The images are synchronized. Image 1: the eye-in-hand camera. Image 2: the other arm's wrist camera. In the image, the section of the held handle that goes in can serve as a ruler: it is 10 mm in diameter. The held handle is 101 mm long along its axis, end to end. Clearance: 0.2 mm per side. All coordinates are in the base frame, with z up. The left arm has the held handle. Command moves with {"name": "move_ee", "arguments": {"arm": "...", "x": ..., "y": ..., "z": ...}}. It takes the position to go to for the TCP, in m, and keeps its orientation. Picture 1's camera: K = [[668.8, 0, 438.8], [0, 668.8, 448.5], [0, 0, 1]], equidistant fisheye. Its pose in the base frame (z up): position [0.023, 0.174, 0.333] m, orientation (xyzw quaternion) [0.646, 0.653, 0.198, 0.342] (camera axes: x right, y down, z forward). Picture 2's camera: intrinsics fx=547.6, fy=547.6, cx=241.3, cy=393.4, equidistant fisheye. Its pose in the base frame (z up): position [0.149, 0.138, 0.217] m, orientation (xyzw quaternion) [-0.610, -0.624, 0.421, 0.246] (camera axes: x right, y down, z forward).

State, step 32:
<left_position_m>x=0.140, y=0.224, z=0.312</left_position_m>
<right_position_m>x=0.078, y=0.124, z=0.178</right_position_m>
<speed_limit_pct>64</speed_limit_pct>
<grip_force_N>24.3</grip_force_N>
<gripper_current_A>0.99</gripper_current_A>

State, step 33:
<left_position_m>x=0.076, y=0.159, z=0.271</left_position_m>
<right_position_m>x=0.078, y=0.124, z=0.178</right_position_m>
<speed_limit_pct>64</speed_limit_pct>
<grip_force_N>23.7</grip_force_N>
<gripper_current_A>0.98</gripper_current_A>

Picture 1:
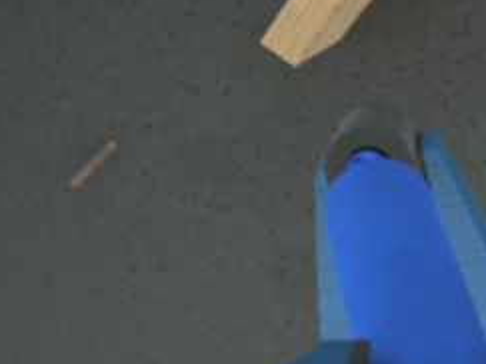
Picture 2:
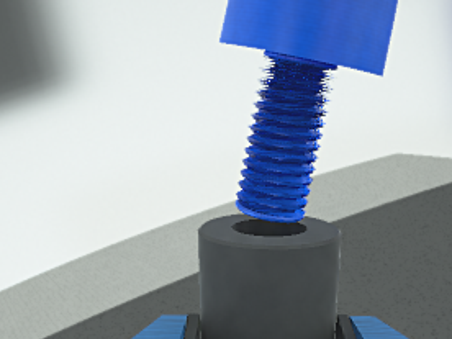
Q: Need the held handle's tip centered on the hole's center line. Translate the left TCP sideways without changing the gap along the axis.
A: {"name": "move_ee", "arguments": {"arm": "left", "x": 0.076, "y": 0.159, "z": 0.271}}
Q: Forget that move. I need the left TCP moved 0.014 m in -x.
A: {"name": "move_ee", "arguments": {"arm": "left", "x": 0.062, "y": 0.159, "z": 0.271}}
